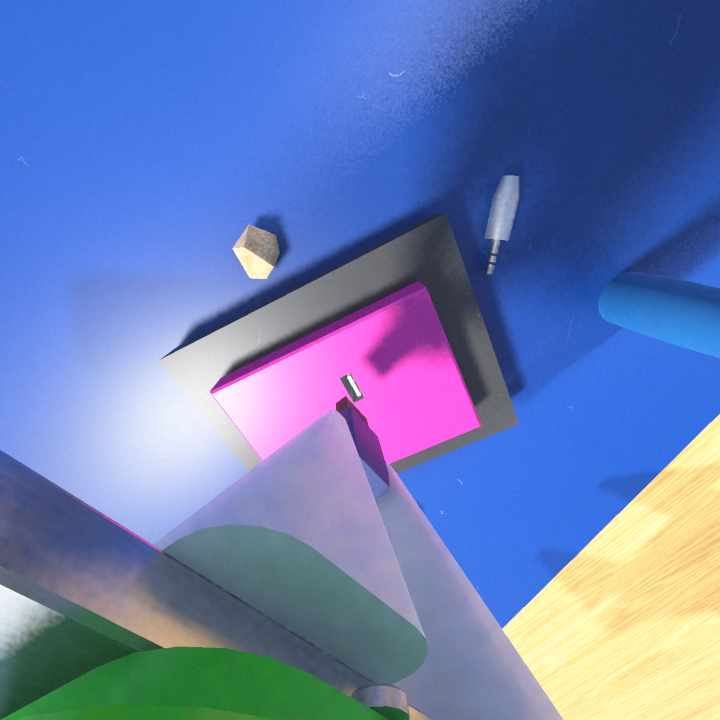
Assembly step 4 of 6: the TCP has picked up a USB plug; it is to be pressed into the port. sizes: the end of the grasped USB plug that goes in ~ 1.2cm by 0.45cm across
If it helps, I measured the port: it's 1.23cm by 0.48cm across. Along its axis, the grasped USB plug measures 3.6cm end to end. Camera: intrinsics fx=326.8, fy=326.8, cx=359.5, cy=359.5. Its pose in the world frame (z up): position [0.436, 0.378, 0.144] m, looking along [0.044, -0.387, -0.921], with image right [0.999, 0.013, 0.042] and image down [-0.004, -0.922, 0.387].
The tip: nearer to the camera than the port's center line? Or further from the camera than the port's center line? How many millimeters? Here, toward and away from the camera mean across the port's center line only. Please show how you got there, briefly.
Tip at (351, 411), port at (352, 388)
Gap along the axis ≈ 16.1 mm
Pushed straight in, it lands at (350, 389)
Its miss has a component of 1.1 px further from the camera
Scale that way ≈ 2.28 px/mm
Offset = 1.1 / 2.28 = 0.5 mm
So: Further, 0.5 mm

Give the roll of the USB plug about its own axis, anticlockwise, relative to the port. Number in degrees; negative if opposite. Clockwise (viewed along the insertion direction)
12

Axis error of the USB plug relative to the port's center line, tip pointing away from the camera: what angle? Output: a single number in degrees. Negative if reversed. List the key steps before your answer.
Tip at (351, 411)
20 mm back along its center line: (356, 443)
If it were straight, that would be at (352, 448)
The difference has a component of 4.7 px nearer to the camera
At about 2.85 px/mm, that's 4.7 / 2.85 = 1.6 mm
Its back end leans asin(1.6 / 20) = 5° that way, so its tip points further from the camera
So: 5

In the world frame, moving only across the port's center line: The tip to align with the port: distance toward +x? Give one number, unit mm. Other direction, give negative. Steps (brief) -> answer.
Move to the right ≈ 0.6 mm, along [1.00, 0.04, 0.00]
Move further from the camera ≈ -0.5 mm, along [0.04, -1.00, 0.00]
x: 0.6 × 1.0 + -0.5 × 0.04 = 0.6 mm
So: 0.6

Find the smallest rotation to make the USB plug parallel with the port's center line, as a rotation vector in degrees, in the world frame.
[5, -3, 0]

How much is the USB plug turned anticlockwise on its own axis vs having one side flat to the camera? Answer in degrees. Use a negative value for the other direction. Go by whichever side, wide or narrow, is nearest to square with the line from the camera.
31

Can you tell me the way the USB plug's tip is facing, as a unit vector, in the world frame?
[-0.06, -0.08, -0.99]
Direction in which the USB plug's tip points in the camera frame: [-0.10, -0.31, 0.95]
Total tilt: 6°
